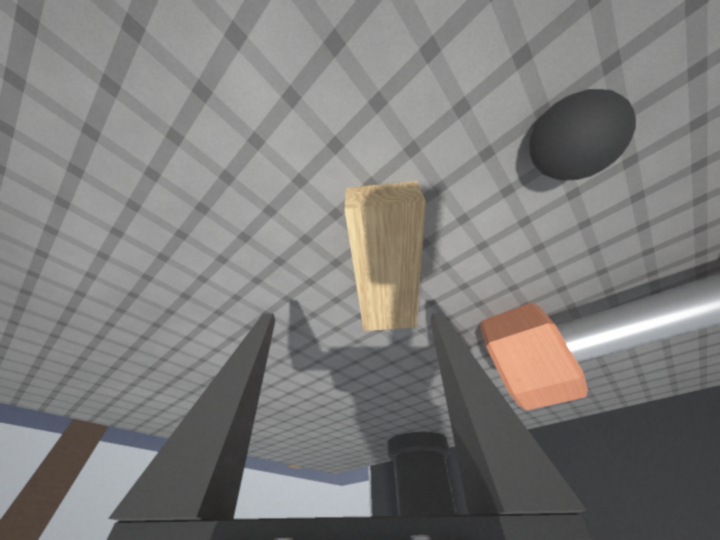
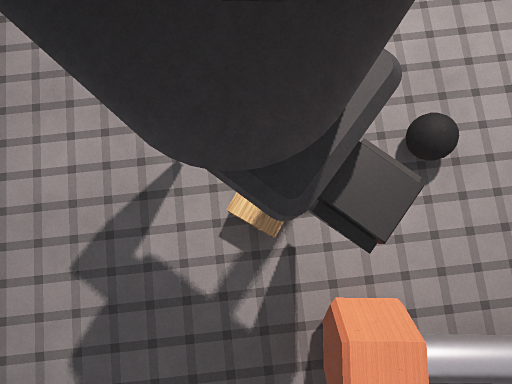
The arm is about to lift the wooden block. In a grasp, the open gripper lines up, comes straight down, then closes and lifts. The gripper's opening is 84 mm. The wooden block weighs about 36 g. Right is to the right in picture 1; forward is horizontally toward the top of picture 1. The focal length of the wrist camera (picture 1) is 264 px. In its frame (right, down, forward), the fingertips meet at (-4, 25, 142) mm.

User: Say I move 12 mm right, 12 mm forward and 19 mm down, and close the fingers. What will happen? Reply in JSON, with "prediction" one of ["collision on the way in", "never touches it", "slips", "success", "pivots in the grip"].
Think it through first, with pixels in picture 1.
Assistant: Open fingertips: (299, 274) and (449, 275)
Their height above the table: 13 mm
Way in: clear.
The fingers overlap it by 8 mm from their tips.
Width at the pads: 34 mm
Once gripped, the pads press on it head-on.
Weight: about 36 g
Center of mass: (386, 267), 3 mm horizontally from the middle of where it's gripped
The pads can hold that.
Answer: {"prediction": "success"}

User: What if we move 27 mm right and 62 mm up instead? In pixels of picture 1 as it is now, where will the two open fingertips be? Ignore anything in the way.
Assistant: (311, 454) and (541, 451)

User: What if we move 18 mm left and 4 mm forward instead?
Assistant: (239, 312) and (399, 312)

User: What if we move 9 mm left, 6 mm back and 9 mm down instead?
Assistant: (265, 310) and (410, 310)

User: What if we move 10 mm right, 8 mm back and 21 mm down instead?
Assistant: (301, 297) and (438, 297)

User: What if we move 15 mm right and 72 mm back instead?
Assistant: (317, 379) and (434, 378)

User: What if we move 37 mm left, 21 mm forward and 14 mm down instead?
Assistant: (199, 269) and (362, 269)

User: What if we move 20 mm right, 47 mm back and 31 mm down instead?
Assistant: (324, 321) and (437, 321)
